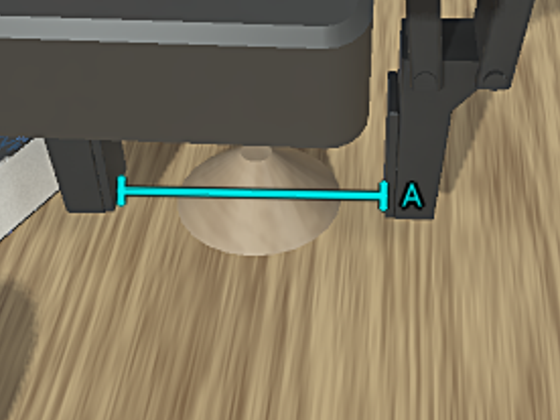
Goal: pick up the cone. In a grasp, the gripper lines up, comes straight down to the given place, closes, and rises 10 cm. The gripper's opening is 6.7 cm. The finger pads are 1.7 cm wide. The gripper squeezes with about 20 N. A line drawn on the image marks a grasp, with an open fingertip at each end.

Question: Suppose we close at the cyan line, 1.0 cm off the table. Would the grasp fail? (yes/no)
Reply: yes
